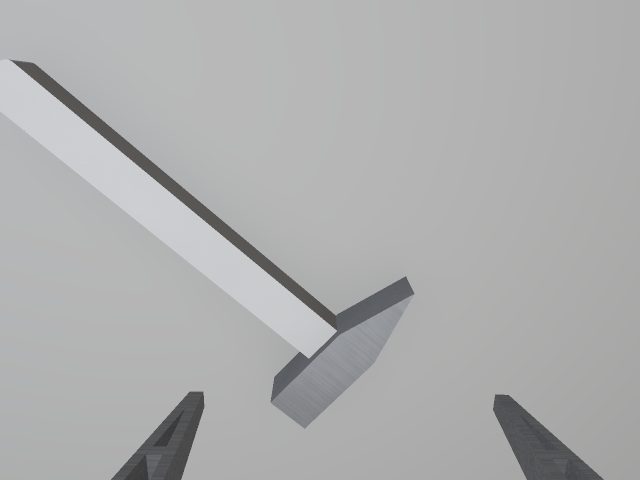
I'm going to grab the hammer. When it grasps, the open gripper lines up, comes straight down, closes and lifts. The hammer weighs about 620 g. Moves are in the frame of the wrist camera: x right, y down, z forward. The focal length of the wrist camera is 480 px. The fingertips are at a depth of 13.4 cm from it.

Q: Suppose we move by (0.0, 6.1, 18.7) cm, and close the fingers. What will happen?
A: It slips out as the fingers close.
